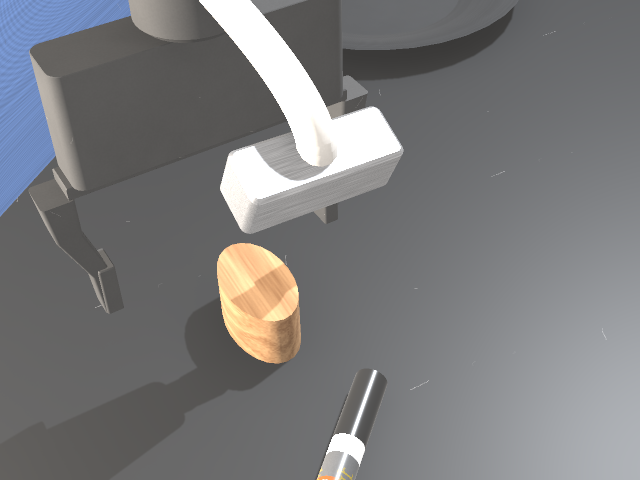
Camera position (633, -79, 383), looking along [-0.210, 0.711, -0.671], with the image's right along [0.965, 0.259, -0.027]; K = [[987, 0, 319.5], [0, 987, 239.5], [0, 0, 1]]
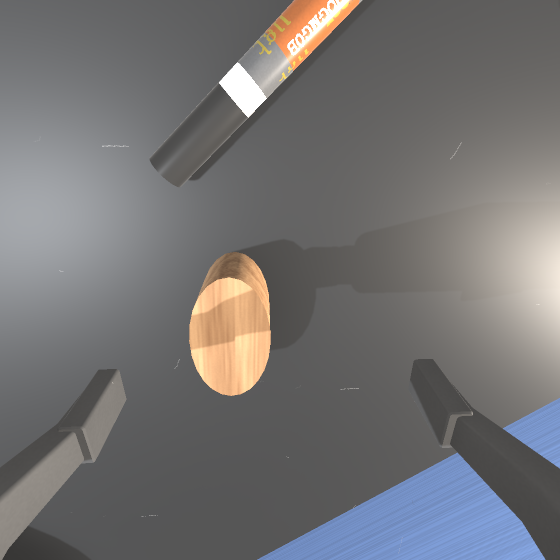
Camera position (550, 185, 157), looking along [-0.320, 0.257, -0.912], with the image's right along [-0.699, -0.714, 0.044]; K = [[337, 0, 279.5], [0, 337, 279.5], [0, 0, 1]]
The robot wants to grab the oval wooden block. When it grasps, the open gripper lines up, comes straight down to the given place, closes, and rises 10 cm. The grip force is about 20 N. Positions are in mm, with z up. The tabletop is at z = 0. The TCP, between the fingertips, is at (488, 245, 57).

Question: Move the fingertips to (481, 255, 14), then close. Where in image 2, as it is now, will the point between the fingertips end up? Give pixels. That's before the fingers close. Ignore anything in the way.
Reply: (263, 340)

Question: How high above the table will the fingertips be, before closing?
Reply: 14 mm

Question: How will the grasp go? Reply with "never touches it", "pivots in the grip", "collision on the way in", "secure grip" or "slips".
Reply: secure grip

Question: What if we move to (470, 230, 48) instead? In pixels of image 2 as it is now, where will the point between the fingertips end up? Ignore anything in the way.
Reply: (325, 367)
